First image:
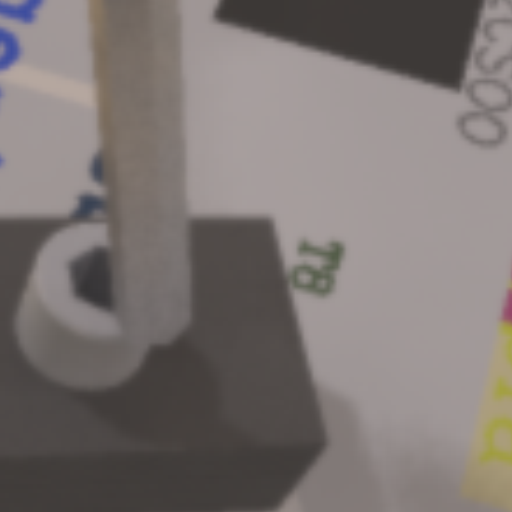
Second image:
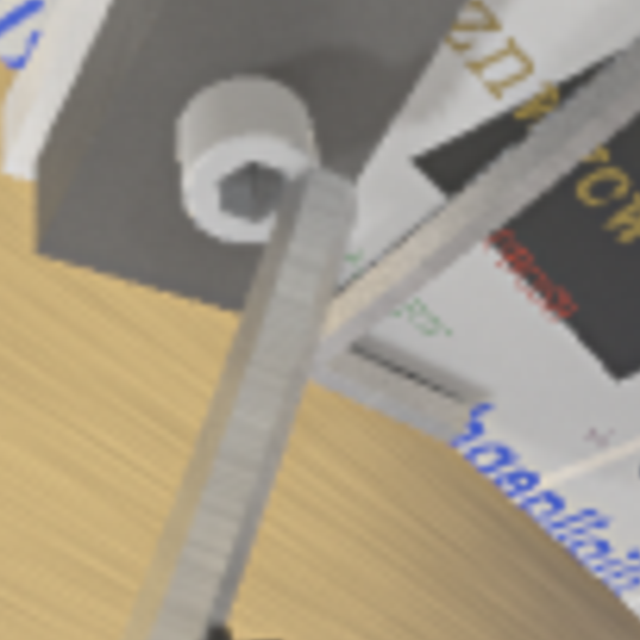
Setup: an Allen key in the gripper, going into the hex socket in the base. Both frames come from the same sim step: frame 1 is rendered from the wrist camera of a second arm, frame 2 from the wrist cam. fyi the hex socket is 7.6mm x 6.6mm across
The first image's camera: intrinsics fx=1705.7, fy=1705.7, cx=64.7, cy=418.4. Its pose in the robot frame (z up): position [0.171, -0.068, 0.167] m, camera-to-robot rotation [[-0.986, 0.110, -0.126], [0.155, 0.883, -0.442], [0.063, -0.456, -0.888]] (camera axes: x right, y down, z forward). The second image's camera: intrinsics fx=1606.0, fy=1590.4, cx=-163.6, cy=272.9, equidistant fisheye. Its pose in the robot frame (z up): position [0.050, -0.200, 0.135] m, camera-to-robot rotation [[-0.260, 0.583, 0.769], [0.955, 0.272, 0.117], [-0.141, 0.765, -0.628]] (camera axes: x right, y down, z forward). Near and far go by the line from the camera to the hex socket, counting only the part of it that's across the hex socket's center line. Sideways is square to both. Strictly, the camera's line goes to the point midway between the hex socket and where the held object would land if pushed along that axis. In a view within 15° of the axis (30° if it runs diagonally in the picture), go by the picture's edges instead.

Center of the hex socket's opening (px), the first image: [105, 279]
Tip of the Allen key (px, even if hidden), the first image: [153, 323]
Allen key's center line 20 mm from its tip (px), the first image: [142, 152]
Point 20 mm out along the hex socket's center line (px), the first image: [162, 147]
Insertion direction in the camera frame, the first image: [-0.22, 0.47, 0.86]
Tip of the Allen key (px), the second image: [324, 191]
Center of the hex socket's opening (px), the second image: [254, 192]
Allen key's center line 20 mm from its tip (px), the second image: [271, 356]
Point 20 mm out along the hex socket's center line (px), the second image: [277, 343]
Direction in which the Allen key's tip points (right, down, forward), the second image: [0.41, -0.72, 0.55]
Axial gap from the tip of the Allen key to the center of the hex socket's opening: 1.1 mm
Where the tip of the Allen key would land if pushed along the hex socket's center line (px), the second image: [323, 183]
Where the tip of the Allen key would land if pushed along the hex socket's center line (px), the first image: [150, 329]
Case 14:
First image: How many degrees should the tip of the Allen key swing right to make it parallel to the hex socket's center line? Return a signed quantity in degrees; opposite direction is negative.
-21
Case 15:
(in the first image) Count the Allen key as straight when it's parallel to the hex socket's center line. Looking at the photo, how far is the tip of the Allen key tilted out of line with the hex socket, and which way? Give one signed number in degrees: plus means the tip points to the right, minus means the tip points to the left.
21°
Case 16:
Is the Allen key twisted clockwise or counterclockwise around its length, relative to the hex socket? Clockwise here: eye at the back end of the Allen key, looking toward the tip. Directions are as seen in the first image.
Counterclockwise
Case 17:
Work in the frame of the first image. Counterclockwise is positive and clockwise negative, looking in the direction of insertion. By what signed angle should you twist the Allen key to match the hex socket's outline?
-11°
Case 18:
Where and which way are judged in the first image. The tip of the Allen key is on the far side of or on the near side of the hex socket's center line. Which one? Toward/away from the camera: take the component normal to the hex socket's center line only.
Near side
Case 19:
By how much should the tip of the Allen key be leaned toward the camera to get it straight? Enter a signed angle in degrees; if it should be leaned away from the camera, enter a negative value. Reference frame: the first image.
-5°
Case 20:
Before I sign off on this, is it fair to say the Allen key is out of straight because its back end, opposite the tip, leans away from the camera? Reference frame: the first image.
Yes
